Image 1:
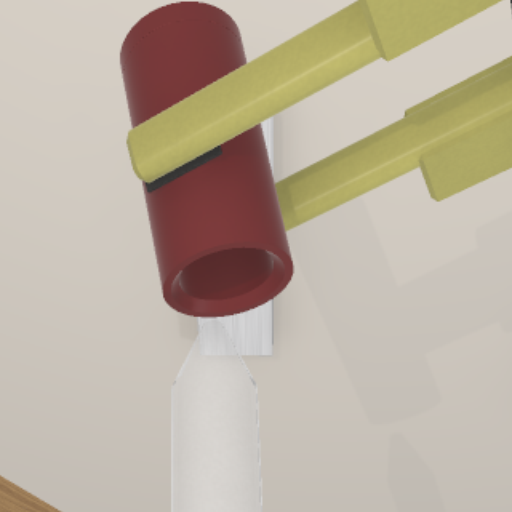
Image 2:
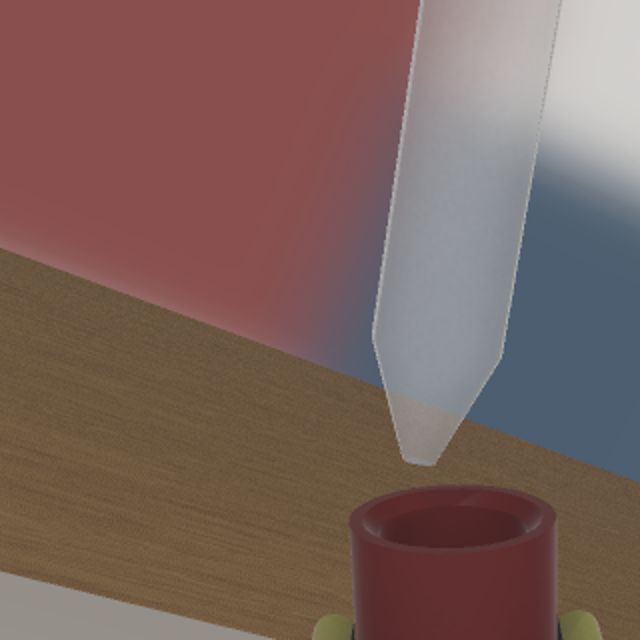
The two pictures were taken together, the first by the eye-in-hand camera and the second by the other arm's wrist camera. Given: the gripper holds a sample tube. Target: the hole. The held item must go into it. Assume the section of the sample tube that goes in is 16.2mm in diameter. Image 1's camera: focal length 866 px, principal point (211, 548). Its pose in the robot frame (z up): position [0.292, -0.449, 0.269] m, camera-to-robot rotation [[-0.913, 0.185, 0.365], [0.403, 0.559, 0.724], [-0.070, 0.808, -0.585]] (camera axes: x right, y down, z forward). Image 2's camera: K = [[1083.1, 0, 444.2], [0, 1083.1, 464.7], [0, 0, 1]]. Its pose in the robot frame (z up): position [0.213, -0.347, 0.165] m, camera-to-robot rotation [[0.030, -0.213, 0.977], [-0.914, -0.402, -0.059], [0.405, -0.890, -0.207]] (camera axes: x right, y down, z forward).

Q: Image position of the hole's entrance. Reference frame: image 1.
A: (228, 282)
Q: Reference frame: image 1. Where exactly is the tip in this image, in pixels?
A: (213, 326)
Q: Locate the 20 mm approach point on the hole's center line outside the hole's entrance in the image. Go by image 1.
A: (248, 378)
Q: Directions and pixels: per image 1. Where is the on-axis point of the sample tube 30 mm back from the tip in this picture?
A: (215, 464)
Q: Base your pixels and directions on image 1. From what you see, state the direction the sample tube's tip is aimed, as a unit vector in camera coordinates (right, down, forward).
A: [-0.02, -0.93, 0.37]
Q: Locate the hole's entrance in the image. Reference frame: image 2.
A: (452, 515)
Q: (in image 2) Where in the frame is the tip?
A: (418, 461)
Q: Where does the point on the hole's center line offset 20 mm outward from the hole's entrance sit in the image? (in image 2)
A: (447, 352)
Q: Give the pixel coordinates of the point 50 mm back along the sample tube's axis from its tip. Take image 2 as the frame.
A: (484, 44)
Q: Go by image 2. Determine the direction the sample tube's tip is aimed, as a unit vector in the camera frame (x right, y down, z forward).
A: [-0.16, 0.97, 0.19]
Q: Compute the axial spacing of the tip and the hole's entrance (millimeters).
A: 5.2 mm
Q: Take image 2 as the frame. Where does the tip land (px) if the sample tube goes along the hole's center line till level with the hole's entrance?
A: (420, 500)
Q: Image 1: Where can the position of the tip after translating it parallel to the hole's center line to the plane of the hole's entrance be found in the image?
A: (208, 302)
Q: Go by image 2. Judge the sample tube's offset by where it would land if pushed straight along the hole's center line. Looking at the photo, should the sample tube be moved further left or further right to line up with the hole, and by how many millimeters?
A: Further right, 3.9 mm
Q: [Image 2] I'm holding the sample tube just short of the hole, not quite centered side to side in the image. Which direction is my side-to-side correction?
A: Rightward.
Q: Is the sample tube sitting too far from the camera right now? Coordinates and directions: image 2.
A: Yes
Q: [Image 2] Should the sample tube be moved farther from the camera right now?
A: No
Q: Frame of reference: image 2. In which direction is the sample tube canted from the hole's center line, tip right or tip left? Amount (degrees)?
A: left, 11°
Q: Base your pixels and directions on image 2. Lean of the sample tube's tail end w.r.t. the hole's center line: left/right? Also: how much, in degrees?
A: right, 11°
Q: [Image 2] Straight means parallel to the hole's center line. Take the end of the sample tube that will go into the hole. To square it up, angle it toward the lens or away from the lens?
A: Away from the lens
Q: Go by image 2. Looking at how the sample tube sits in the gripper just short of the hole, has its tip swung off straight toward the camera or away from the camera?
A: Its tip has swung 5° toward the camera.
